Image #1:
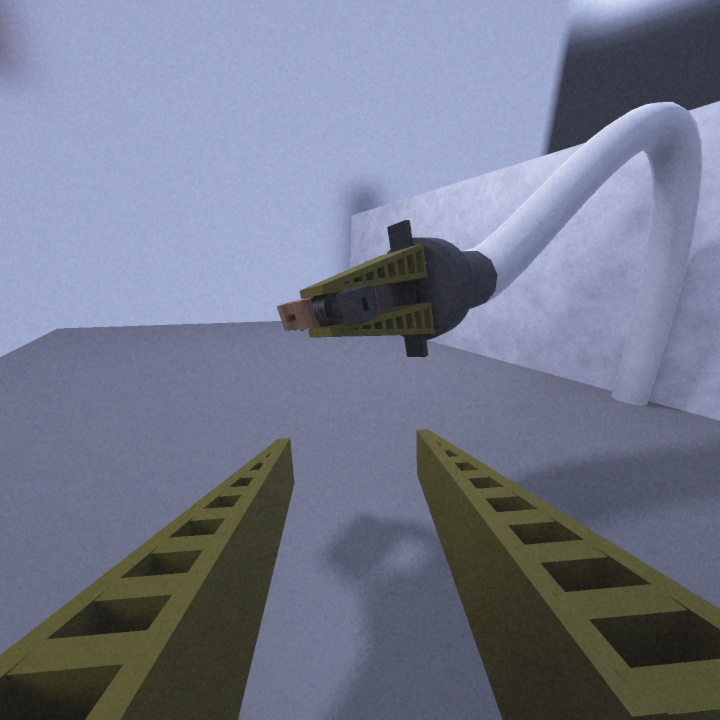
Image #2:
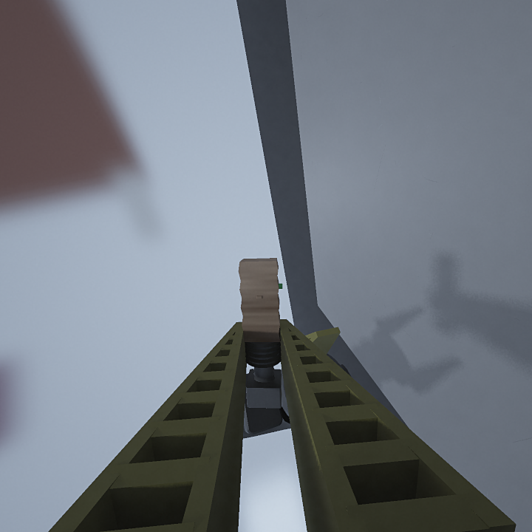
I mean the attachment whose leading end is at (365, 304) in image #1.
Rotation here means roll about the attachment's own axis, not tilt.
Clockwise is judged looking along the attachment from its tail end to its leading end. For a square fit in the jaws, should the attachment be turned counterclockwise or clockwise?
Counterclockwise
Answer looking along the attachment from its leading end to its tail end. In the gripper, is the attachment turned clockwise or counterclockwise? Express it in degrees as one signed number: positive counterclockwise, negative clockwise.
+7
